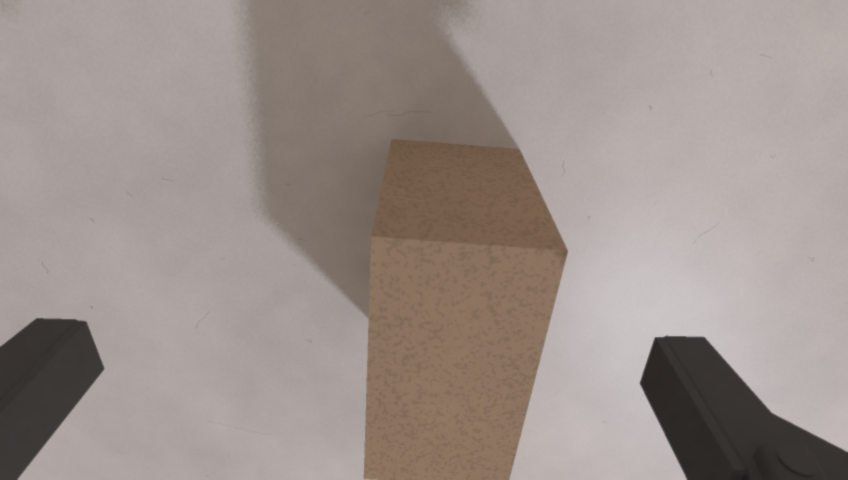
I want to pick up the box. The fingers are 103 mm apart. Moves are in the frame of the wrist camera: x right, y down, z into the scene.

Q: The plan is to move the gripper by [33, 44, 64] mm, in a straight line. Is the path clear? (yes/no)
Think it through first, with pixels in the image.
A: Path of the gripper's tip: [372, 352] to [498, 446]
Height above the table: 68 mm to 34 mm
Nothing is in the way.
Answer: yes

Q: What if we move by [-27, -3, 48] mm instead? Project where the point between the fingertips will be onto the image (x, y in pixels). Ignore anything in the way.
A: [294, 303]

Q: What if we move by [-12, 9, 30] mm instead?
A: [337, 360]

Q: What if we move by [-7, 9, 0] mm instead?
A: [332, 398]

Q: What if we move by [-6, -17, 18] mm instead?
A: [353, 256]
